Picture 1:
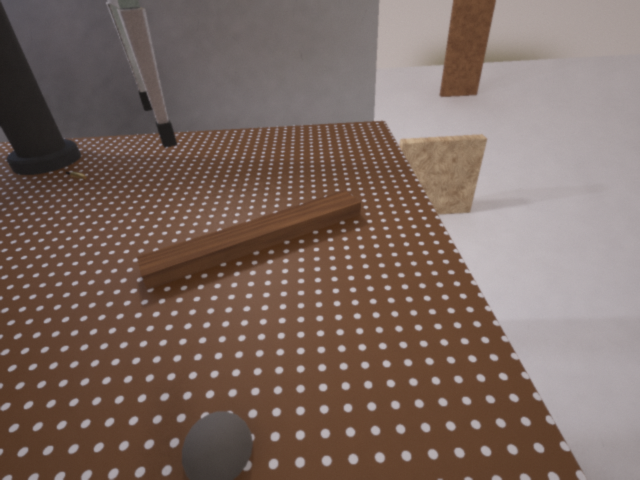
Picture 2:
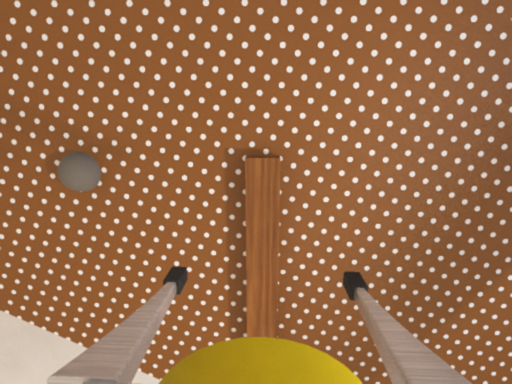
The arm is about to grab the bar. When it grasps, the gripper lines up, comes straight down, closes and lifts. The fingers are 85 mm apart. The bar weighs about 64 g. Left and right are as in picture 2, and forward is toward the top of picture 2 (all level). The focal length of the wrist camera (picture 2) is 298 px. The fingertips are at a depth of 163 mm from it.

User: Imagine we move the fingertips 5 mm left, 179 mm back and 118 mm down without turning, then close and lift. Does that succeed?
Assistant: No.

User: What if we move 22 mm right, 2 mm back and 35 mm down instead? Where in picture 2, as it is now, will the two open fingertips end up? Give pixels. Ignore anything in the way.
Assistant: (234, 250) and (363, 253)

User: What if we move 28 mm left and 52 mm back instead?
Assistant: (145, 350) and (288, 356)

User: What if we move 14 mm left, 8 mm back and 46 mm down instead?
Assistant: (186, 250) and (306, 253)

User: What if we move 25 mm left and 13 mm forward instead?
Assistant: (141, 251) and (297, 256)

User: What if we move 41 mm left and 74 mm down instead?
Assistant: (161, 225) and (267, 228)

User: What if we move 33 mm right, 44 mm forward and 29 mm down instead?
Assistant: (249, 185) and (391, 188)

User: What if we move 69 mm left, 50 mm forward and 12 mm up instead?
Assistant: (33, 189) and (209, 192)

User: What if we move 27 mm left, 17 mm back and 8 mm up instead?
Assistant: (136, 308) and (293, 314)
